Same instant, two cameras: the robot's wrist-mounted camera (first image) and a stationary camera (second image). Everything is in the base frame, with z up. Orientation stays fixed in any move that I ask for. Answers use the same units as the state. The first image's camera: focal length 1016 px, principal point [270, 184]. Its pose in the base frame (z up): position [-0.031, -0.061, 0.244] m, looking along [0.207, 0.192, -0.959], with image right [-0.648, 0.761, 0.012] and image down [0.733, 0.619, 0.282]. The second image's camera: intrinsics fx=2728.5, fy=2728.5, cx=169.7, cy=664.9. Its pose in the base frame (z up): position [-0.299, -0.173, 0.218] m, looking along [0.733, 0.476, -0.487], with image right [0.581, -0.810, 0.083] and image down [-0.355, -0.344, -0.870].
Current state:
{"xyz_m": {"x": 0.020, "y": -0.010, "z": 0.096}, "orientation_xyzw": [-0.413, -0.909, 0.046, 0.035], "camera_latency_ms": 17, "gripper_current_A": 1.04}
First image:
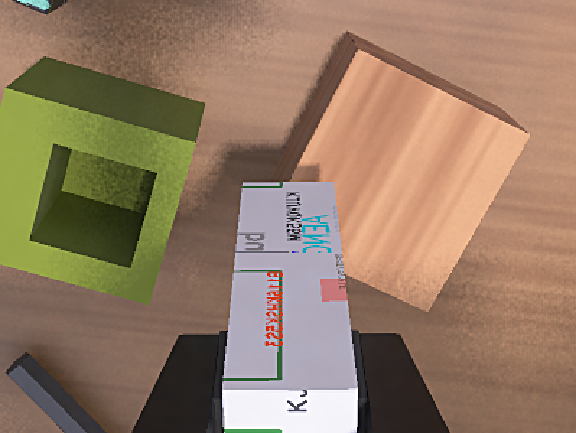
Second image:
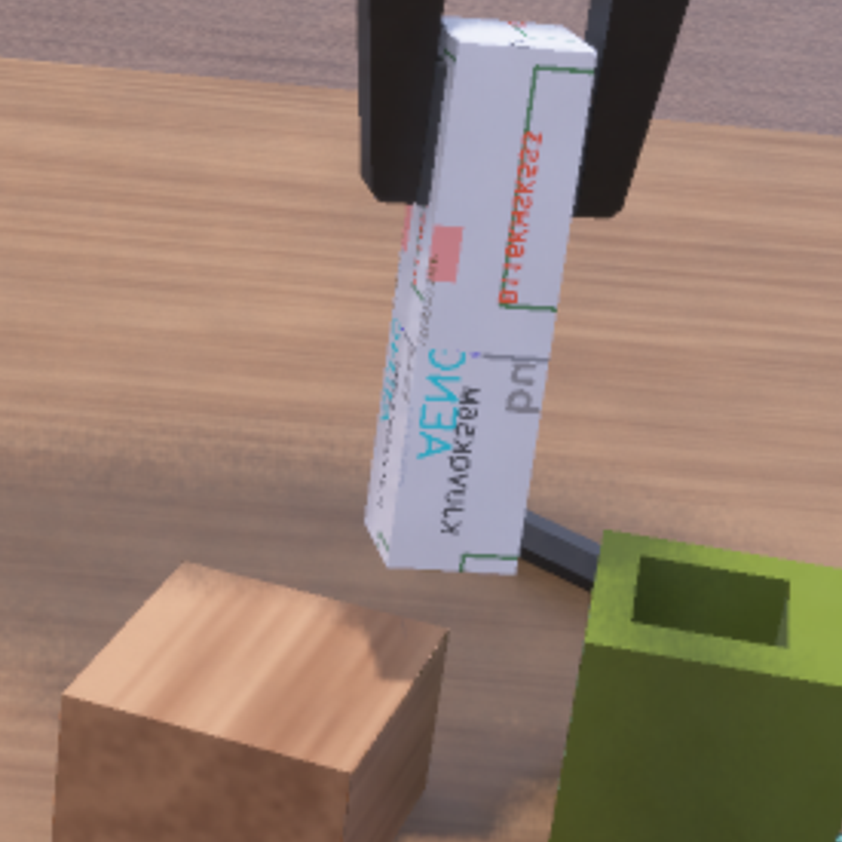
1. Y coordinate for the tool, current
-0.010 m

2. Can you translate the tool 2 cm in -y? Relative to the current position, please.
{"x": 0.000, "y": -0.020, "z": 0.000}

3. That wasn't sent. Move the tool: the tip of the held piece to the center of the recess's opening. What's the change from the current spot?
{"x": 0.025, "y": -0.032, "z": -0.006}
